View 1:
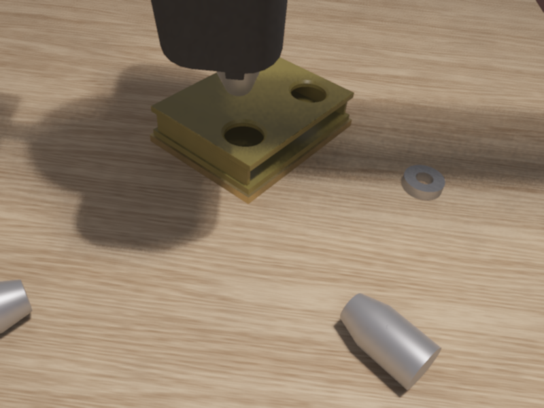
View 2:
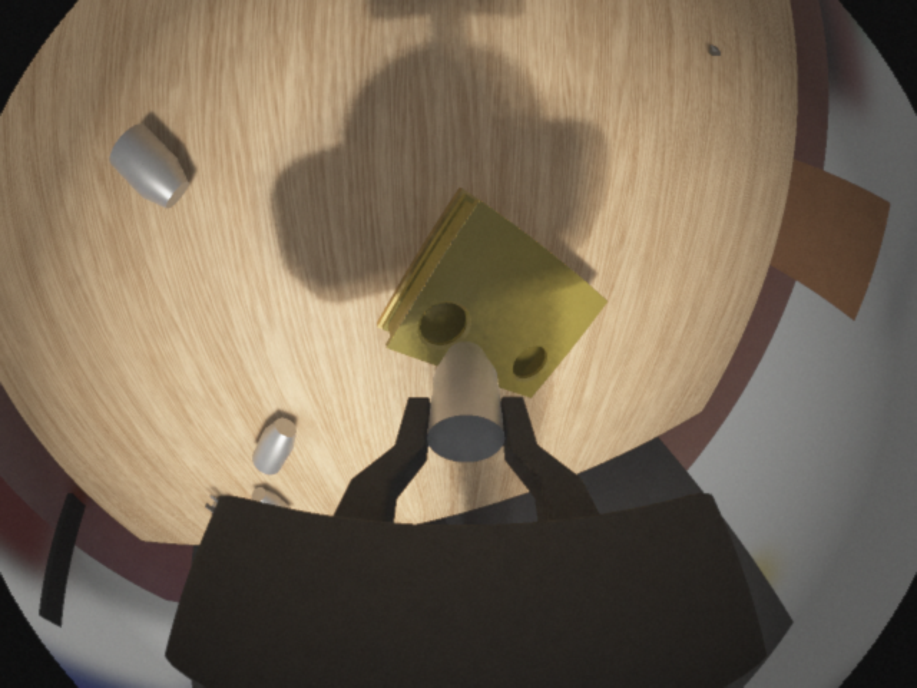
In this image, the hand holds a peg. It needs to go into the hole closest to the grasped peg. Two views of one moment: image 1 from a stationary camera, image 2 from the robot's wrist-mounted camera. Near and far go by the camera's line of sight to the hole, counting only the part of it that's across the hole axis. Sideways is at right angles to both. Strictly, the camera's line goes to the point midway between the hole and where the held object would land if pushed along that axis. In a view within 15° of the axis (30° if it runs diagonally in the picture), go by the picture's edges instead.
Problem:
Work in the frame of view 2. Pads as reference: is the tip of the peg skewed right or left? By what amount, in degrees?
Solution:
0 degrees

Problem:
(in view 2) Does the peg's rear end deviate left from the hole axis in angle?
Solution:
yes

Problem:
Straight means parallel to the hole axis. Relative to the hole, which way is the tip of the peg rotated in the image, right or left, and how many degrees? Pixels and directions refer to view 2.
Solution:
Right, 17 degrees

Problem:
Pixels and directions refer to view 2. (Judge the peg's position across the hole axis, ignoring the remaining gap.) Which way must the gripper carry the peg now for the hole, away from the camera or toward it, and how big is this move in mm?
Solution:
Away from the camera, 5.0 mm.

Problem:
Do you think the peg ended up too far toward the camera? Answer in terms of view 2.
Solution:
Yes

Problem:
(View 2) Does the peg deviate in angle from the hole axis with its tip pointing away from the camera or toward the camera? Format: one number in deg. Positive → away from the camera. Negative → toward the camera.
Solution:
8
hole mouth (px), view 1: x=244, y=132
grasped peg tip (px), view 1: x=238, y=85
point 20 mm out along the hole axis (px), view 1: x=245, y=109
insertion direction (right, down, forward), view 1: [-0.08, 0.72, 0.69]
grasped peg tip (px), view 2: x=465, y=357
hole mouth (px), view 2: x=444, y=326
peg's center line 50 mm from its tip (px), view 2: x=465, y=435
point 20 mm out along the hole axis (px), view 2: x=454, y=344
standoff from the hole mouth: 39.8 mm
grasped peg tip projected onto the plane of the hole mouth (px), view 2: x=444, y=319
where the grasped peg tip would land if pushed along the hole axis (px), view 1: x=237, y=131
